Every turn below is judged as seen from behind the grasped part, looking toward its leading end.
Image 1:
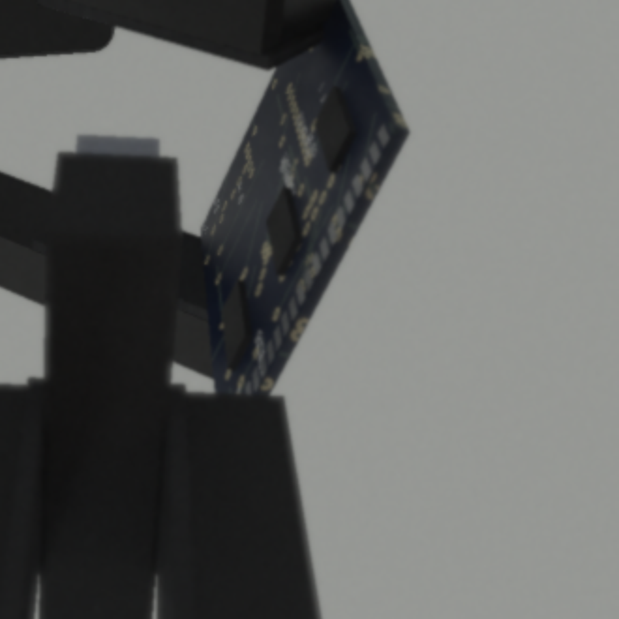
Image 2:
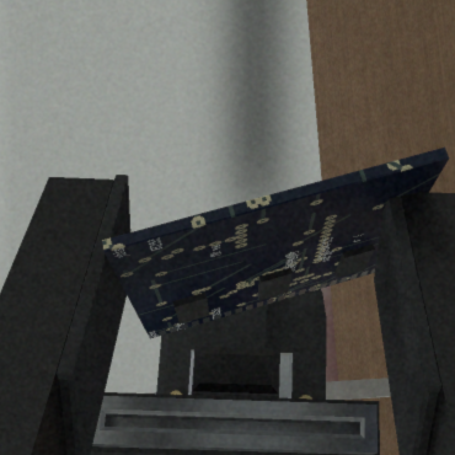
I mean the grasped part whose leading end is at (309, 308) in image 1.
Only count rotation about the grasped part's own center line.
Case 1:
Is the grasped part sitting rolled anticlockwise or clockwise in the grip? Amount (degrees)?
18 deg anticlockwise
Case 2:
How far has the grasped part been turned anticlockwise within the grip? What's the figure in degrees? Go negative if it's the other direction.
18
